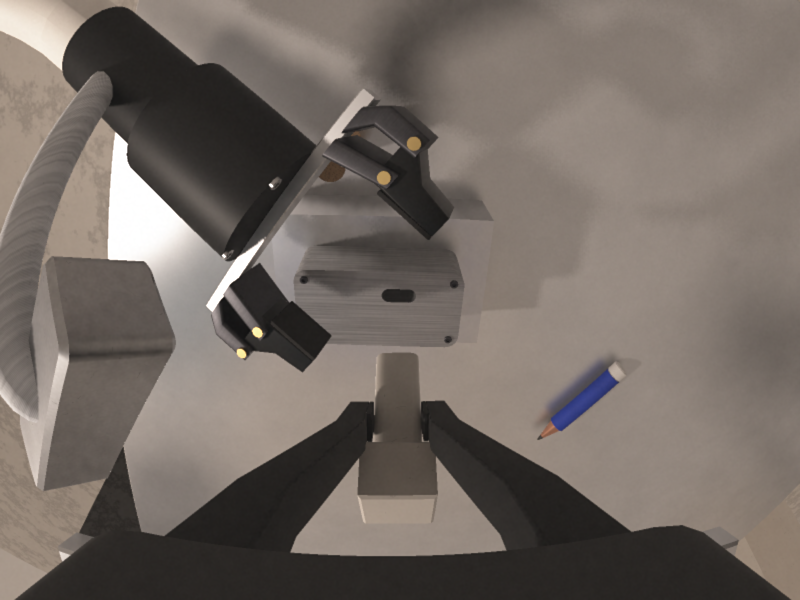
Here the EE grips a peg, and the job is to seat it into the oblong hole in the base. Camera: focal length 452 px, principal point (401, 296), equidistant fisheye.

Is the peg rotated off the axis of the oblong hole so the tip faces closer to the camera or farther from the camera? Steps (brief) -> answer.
Tip at (397, 358)
50 mm back along its center line: (397, 468)
If it were straight, that would be at (398, 451)
The difference has a component of 19.9 px farther from the camera
At about 1.89 px/mm, that's 19.9 / 1.89 = 10.5 mm
Its tail end leans asin(10.5 / 50) = 12° that way, so its tip points closer to the camera
Answer: closer

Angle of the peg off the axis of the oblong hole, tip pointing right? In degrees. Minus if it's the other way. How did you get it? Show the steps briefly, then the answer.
Tip at (397, 358)
50 mm back along its center line: (397, 468)
If it were straight, that would be at (398, 451)
The difference has a component of 0.6 px left
At about 3.01 px/mm, that's 0.6 / 3.01 = 0.2 mm
Its tail end leans asin(0.2 / 50) = 0° that way
Answer: 0

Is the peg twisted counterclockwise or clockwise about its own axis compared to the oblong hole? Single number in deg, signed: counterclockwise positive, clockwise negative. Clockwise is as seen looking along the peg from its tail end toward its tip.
3
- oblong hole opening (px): (398, 295)
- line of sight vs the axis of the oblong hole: 29°
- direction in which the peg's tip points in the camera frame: [-0.01, -0.66, 0.75]
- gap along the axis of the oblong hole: 52.8 mm
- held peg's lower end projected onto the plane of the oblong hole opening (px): (397, 295)
